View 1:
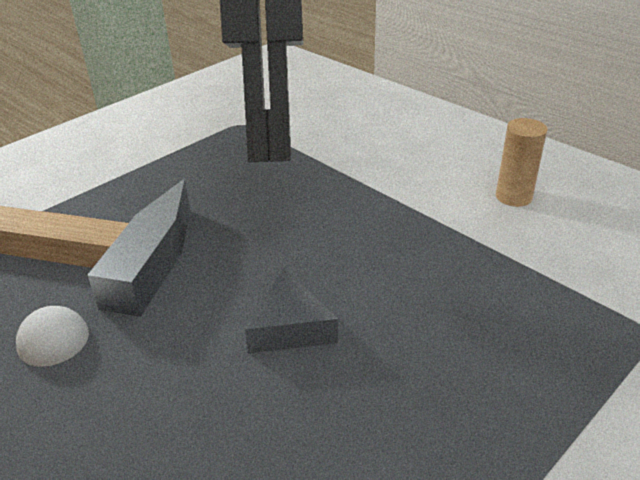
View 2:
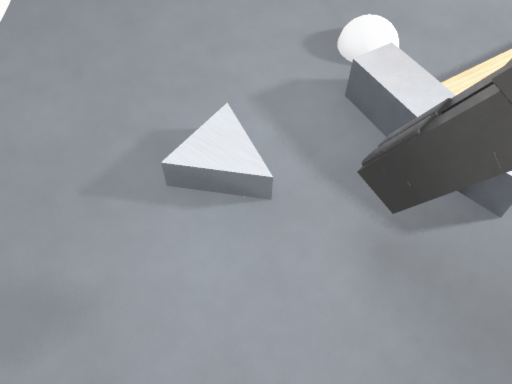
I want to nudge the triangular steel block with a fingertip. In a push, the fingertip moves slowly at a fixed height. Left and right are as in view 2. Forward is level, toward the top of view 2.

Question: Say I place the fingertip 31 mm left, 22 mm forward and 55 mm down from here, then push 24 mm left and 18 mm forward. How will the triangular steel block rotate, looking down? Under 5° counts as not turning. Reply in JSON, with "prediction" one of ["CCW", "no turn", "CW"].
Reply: {"prediction": "no turn"}
